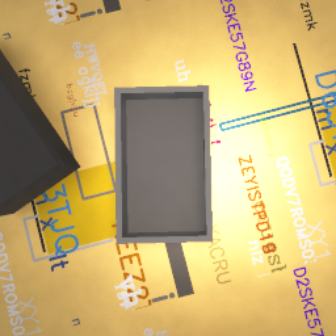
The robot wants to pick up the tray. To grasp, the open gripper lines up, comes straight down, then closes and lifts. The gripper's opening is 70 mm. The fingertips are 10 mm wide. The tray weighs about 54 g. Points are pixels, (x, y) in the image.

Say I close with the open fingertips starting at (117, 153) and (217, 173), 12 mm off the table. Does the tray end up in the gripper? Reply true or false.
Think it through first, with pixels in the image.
Way in: clear.
The fingers overlap it by 24 mm from their tips.
Width at the pads: 64 mm
Once gripped, the pads press on it about 10° from head-on.
Weight: about 54 g
Center of mass: (164, 164), 1 mm horizontally from the middle of where it's gripped
The pads can hold that.
Answer: true
